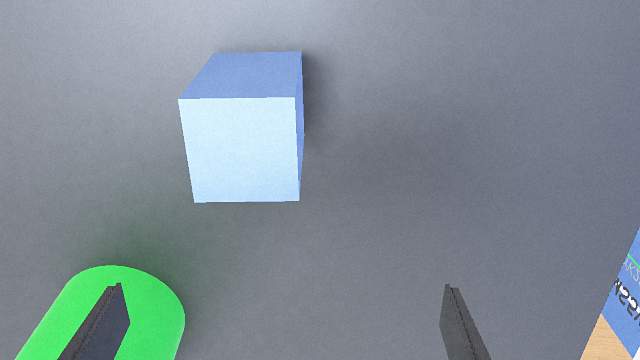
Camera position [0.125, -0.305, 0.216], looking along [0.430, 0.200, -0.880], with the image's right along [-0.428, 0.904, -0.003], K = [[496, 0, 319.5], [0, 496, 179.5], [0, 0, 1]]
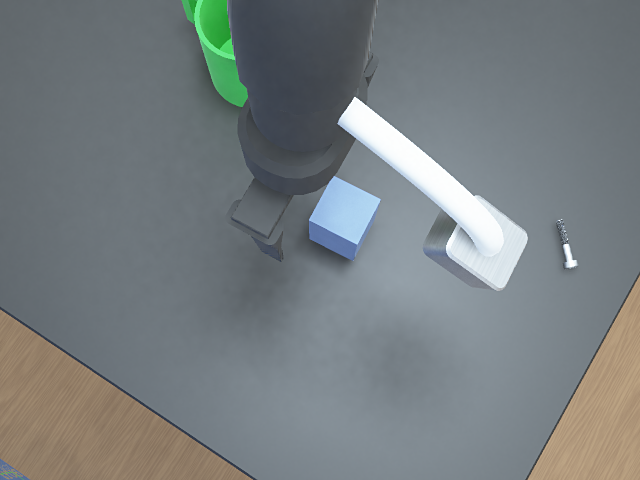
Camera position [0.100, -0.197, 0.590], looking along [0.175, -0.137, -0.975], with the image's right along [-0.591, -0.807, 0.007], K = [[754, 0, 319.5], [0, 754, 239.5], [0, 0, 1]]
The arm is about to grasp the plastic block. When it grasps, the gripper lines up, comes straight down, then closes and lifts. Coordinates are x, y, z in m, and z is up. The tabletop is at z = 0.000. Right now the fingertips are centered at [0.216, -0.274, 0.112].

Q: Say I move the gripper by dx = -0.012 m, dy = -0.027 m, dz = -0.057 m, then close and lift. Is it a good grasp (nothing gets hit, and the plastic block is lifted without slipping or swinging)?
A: Yes

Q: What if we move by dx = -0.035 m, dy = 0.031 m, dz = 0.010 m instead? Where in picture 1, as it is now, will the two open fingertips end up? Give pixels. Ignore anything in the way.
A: [276, 274] and [639, 276]

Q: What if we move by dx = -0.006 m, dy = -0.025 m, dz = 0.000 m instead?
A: [38, 255] and [372, 256]
